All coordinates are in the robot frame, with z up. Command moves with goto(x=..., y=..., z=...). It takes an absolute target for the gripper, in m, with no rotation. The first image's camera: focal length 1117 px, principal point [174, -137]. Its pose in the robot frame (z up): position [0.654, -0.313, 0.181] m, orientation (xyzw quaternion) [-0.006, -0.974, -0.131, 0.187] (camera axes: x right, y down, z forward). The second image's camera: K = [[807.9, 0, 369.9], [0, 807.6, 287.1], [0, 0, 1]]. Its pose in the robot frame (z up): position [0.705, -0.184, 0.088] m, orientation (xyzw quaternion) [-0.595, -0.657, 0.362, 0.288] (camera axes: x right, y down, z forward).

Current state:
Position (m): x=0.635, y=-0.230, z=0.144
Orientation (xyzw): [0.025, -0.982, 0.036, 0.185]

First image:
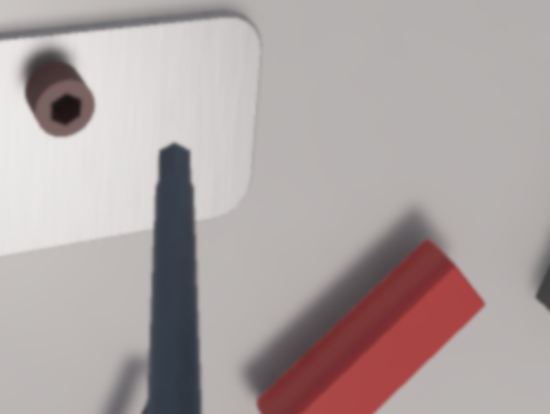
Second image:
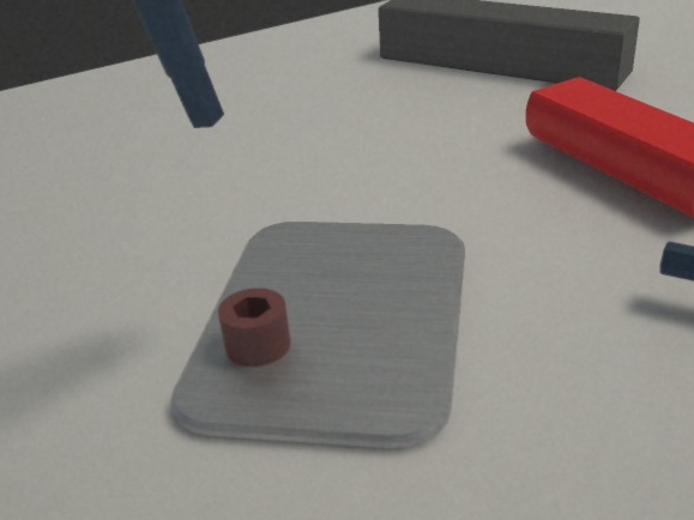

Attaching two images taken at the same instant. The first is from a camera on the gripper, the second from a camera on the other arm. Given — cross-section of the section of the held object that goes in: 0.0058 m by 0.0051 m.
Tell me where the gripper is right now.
x=0.635, y=-0.230, z=0.144

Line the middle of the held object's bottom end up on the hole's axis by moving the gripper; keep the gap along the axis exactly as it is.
goto(x=0.644, y=-0.225, z=0.144)

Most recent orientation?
[0.025, -0.982, 0.036, 0.185]
